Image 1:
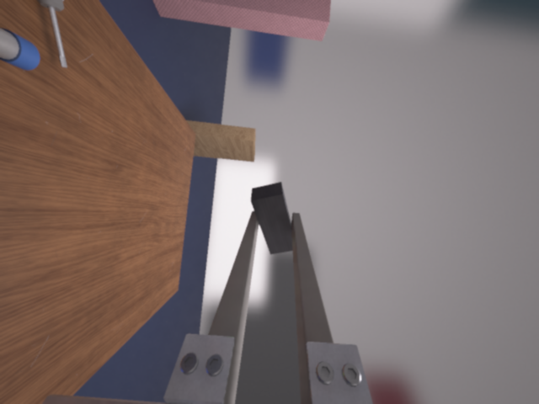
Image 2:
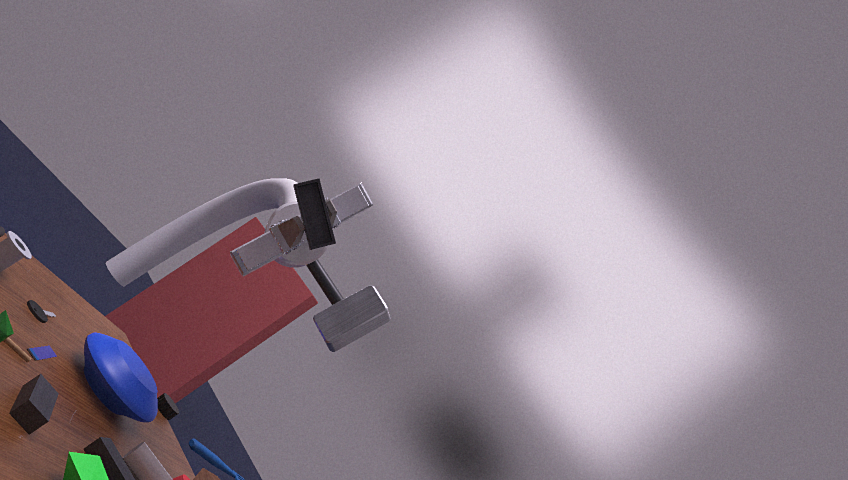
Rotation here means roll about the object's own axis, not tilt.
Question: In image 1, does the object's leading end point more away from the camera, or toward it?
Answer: away

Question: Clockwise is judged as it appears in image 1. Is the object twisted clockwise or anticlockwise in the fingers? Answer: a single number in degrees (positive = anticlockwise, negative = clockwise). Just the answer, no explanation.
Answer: 14.3

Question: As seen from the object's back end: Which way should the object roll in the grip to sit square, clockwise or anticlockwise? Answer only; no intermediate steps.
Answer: clockwise

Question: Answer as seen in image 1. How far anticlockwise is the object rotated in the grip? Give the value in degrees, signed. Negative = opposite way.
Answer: 14.3
